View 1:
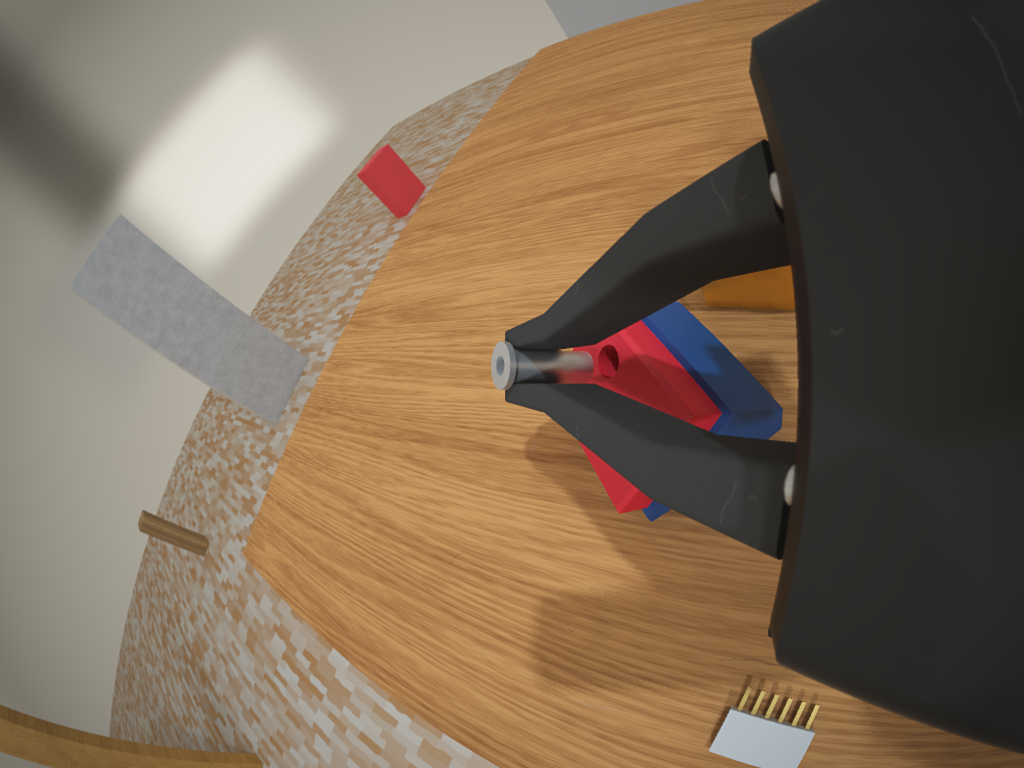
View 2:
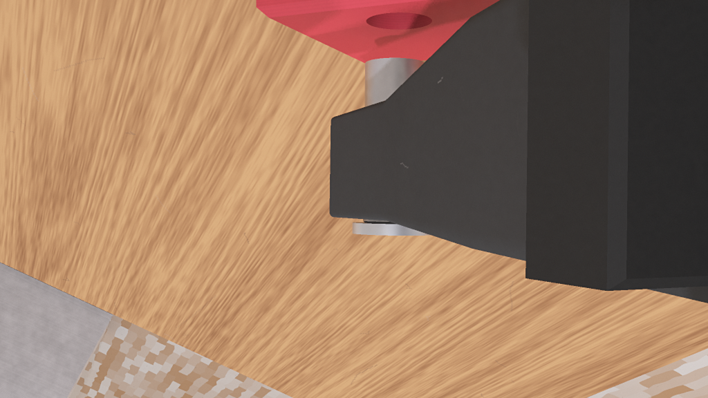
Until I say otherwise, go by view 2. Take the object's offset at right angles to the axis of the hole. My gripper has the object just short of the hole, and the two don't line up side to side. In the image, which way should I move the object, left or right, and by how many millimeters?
Right, 0.6 mm
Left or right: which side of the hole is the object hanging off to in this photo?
left
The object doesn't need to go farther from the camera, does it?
No, it doesn't.
